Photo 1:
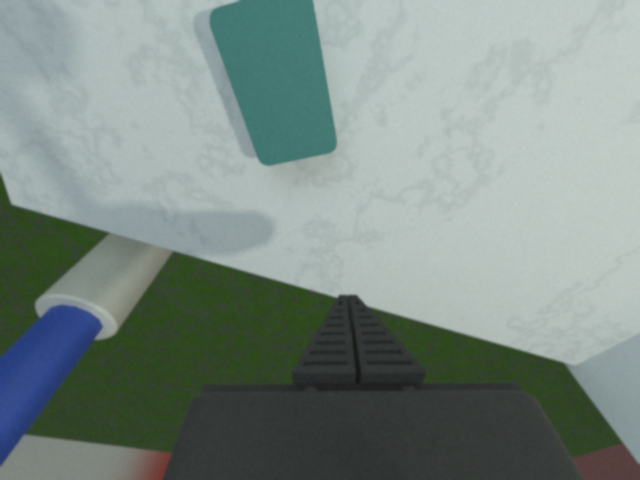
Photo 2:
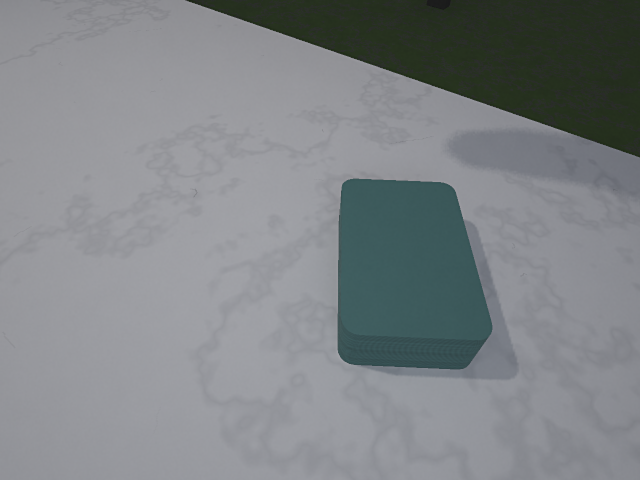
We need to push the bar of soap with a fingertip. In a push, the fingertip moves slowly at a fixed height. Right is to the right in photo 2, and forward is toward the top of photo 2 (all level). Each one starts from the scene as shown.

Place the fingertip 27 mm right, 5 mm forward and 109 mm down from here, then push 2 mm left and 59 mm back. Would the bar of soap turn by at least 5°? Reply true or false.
false

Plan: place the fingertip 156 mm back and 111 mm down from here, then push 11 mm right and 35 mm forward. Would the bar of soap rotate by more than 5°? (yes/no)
no

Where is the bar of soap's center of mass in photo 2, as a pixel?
(401, 264)

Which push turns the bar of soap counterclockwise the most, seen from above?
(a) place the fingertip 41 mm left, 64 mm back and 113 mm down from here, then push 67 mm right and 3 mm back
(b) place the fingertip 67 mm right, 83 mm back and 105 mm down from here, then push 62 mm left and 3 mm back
(b)

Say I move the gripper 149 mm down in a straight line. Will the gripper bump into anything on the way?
Yes.
